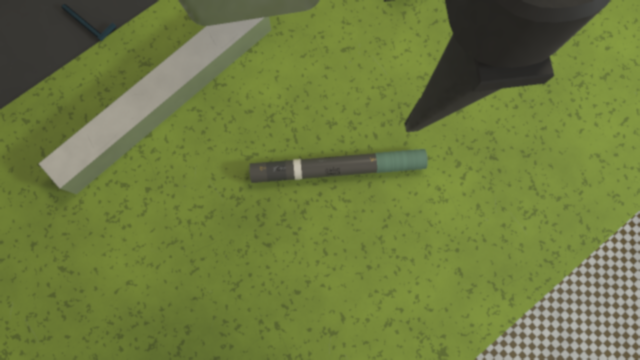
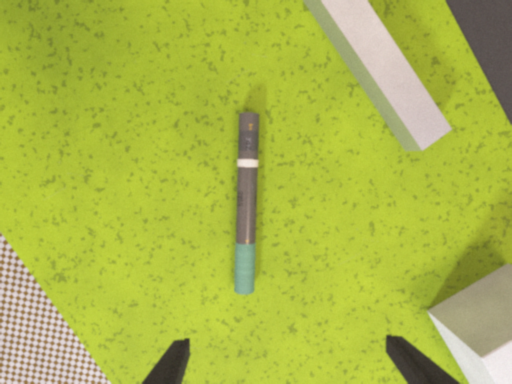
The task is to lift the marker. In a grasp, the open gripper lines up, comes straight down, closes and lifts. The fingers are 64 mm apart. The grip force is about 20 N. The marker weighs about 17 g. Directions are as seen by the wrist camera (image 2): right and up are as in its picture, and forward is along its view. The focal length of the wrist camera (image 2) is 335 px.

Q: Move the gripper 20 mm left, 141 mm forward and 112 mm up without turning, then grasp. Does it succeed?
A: No.
